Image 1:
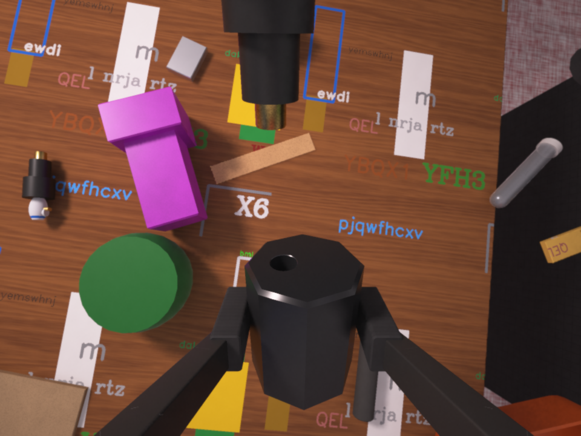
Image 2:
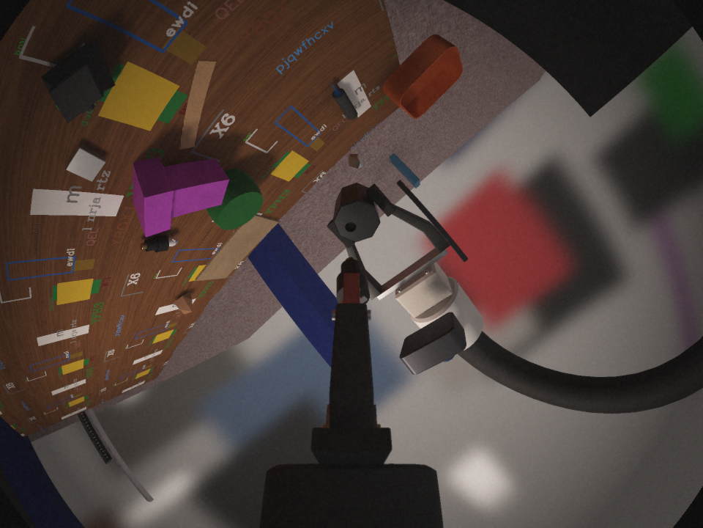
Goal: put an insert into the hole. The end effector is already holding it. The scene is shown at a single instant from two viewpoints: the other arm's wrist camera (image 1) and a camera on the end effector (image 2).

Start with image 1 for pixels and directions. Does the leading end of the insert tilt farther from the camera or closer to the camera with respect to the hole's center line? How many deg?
farther, 3°
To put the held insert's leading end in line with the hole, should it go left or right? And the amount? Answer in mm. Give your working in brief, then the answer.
Leading end at (270, 126), hole at (283, 262)
Gap along the axis ≈ 47.2 mm
Pushed straight in, it lands at (274, 268)
Its miss has a component of 8.9 px left
Scale that way ≈ 2.91 px/mm
Offset = 8.9 / 2.91 = 3.1 mm
Answer: right, 3.1 mm
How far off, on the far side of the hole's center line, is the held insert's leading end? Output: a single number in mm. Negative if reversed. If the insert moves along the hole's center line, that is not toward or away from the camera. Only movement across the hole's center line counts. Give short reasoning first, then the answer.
Image 1: leading end at (270, 126), hole at (283, 262)
Image 2: leading end at (350, 261), hole at (350, 227)
Let g be the gap along the axis, d the offset away from image 1's camera, and s the offset to the right in image 1
s ≈ -3.1 mm
In image 1 it looks 36.5 mm out along the axis: 0.81 g + 0.58 d + 0.01 s = 36.5
In image 2 it looks 25.2 mm out along the axis: 0.45 g - 0.62 d - 0.64 s = 25.2
Solving: g = 47.3 mm, d = -3.1 mm
Answer: -3.1
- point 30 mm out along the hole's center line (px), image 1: (282, 181)
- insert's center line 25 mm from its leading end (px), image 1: (268, 16)
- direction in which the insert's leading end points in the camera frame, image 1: [-0.01, 0.86, 0.52]
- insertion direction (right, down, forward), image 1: [0.00, 0.89, 0.46]
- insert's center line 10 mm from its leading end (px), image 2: (351, 269)
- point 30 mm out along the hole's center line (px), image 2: (350, 244)
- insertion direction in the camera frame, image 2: [0.00, -0.57, 0.82]
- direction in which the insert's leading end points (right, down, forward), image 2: [-0.05, -0.60, 0.80]
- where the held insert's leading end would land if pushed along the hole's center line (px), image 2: (350, 231)
